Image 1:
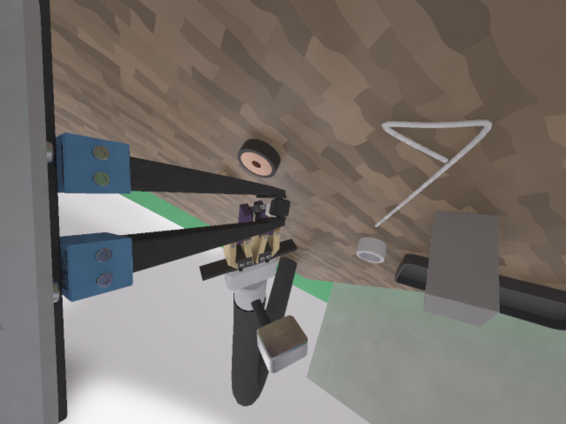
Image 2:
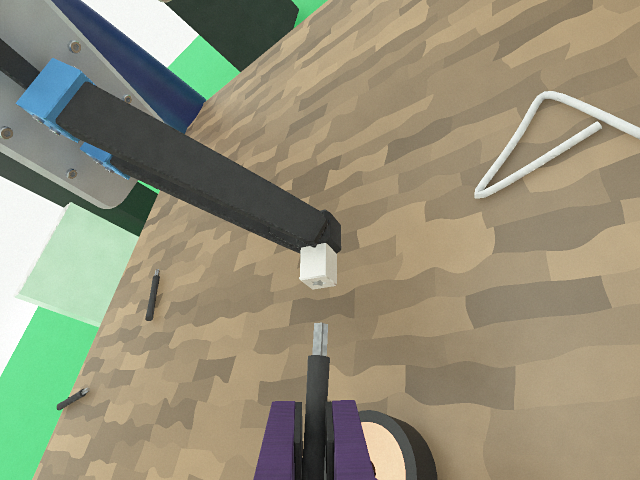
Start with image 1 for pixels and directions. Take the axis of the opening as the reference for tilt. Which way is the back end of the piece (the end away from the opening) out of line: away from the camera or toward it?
Toward it
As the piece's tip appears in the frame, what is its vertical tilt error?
Tip tilted down
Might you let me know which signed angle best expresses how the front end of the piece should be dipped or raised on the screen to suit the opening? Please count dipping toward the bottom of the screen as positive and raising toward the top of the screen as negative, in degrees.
-2°
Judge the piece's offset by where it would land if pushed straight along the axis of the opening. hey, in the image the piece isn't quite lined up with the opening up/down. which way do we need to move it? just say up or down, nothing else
down
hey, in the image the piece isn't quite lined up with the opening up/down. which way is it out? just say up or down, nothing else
up
